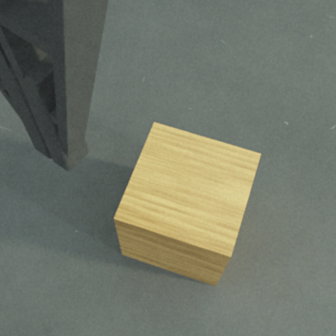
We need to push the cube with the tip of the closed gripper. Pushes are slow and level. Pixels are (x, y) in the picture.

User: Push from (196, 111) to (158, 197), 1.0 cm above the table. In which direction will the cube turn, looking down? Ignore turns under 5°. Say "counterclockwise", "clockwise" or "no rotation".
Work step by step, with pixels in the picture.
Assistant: In the picture, it goes mostly down.
The center of mass is at (186, 208). Projected to the push's height, it's at (184, 218).
The push's line passes left of the center of mass.
Pushing down, left of the center of mass, turns it counterclockwise.
Answer: counterclockwise
